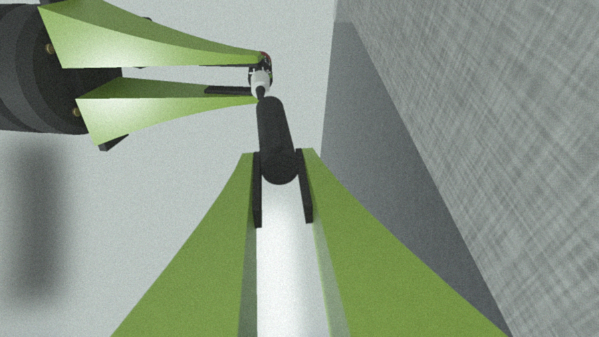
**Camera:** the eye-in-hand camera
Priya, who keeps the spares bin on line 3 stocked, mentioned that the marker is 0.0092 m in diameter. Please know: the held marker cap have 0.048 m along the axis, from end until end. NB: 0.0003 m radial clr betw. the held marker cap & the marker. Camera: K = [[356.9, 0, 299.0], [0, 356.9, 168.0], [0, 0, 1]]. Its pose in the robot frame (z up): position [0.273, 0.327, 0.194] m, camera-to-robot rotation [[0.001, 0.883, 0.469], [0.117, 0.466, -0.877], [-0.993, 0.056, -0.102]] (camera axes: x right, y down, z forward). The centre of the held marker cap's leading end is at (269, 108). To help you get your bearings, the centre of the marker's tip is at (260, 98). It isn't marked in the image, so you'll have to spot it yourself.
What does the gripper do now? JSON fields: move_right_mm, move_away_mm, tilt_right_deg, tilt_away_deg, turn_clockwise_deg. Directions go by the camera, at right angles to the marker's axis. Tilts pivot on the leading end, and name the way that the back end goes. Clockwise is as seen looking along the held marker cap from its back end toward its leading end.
{"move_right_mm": -3.8, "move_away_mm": -2.4, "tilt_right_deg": -3, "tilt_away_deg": 0, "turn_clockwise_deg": 0}
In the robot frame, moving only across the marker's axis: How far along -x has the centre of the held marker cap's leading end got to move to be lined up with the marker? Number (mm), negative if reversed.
2.5
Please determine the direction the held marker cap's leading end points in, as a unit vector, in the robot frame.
[-0.08, -1.00, 0.02]
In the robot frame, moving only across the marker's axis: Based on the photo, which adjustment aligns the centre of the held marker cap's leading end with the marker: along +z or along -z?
+z
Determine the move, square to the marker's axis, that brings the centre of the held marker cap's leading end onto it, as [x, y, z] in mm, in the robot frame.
[-2.5, 0.1, 3.8]
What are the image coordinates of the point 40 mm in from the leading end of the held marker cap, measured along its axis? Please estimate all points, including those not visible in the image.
(278, 156)
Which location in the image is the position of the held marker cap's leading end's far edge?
(270, 121)
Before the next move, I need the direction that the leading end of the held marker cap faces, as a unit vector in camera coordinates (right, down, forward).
[-0.14, -0.54, 0.83]
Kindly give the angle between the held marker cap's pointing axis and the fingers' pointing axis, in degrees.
3°
